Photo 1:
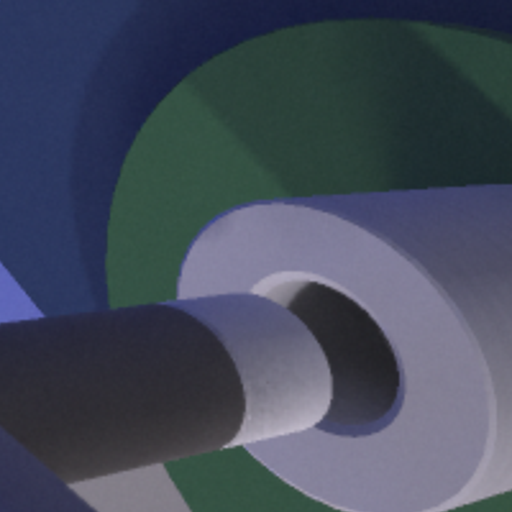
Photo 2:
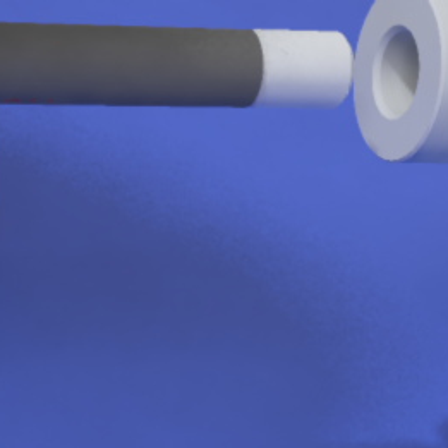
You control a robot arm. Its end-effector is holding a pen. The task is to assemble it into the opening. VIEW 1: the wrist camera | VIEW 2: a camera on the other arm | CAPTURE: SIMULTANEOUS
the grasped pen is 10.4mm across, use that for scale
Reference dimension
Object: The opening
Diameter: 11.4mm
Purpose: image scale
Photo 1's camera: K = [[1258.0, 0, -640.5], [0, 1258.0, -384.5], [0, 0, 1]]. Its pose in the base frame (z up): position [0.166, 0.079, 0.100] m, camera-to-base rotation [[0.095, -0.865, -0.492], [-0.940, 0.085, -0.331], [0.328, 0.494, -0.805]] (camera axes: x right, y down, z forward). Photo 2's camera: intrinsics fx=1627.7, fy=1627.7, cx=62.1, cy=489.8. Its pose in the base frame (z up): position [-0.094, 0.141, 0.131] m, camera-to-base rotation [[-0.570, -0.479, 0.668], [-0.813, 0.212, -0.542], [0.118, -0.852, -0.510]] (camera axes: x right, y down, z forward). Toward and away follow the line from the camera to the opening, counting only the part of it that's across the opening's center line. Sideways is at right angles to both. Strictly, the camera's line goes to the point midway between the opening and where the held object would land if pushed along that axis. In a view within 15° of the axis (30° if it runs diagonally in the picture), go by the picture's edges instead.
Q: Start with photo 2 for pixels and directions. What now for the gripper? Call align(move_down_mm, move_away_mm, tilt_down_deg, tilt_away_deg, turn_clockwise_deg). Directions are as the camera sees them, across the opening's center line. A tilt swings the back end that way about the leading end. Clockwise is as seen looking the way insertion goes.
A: align(0.0, -0.2, 0, 0, 0)
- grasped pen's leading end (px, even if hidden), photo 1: (269, 359)
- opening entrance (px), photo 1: (319, 351)
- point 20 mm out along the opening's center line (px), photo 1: (194, 374)
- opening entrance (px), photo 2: (395, 72)
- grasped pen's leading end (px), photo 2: (339, 70)
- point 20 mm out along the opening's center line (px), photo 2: (266, 69)
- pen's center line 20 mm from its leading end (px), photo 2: (207, 67)
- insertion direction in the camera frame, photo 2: [0.95, -0.06, 0.32]
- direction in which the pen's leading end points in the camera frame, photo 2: [0.95, -0.06, 0.32]
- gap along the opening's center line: 8.7 mm
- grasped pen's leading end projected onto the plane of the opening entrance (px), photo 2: (394, 72)
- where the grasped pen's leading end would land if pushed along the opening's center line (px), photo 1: (320, 350)
